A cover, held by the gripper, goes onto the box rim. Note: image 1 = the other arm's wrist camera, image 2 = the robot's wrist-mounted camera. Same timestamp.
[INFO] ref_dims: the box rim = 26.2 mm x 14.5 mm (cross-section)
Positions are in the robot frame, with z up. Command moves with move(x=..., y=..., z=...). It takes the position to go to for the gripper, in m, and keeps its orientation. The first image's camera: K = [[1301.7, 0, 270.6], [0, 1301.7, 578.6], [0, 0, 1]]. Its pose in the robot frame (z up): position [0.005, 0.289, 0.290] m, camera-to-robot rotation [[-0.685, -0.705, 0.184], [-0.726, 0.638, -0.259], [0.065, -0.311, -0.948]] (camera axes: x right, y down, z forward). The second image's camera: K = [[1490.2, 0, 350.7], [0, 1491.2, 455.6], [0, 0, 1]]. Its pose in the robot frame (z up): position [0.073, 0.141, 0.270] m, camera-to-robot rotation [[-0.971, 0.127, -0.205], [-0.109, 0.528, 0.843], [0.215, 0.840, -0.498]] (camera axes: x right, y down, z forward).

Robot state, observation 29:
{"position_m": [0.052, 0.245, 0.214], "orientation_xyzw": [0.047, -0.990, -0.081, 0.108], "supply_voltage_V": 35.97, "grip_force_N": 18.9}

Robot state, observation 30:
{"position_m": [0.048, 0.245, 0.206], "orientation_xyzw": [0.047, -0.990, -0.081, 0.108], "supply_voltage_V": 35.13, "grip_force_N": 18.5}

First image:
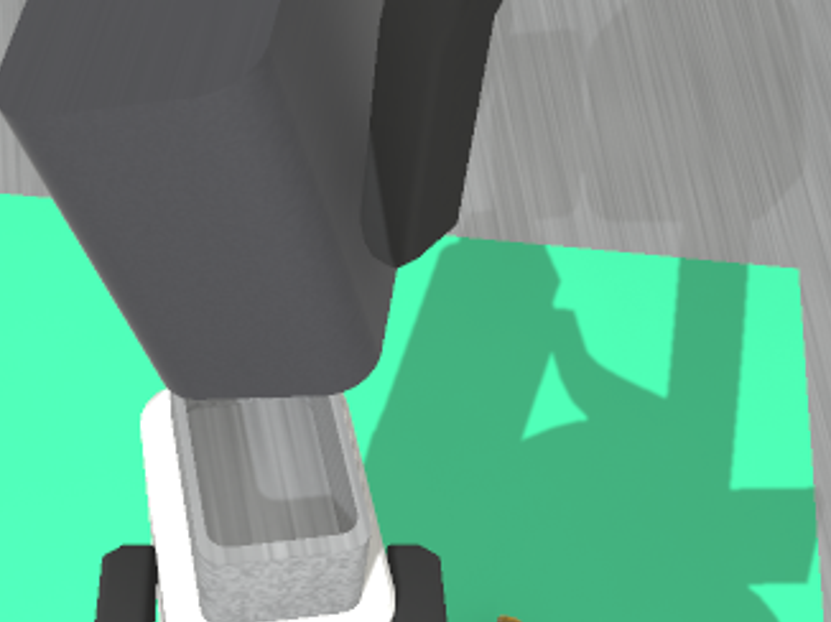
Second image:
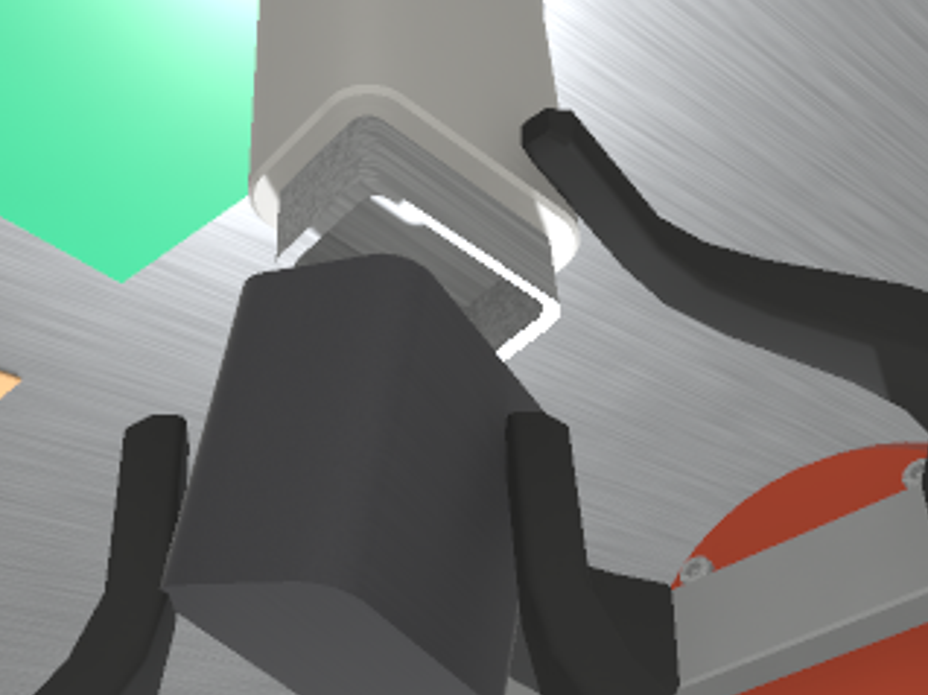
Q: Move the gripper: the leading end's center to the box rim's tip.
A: move(x=0.042, y=0.253, z=0.193)
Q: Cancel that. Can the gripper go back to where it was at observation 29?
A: move(x=0.052, y=0.245, z=0.214)
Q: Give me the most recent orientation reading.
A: [0.047, -0.990, -0.081, 0.108]
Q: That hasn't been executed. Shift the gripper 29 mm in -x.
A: move(x=0.019, y=0.245, z=0.206)
